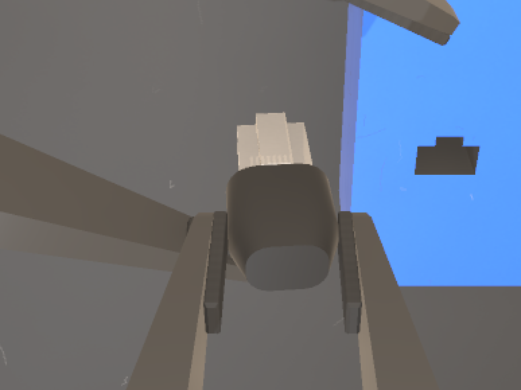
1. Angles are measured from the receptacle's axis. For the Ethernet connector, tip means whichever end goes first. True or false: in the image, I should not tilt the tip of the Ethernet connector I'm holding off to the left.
True

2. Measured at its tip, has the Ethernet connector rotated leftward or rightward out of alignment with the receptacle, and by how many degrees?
Leftward, 5°

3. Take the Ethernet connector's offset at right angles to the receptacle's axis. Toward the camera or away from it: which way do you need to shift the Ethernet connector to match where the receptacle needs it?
Away

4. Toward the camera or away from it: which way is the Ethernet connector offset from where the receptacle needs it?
Toward

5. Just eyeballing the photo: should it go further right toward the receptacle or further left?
It should go further right.

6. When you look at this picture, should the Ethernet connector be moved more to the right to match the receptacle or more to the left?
right

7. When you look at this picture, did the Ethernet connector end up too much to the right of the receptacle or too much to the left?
left
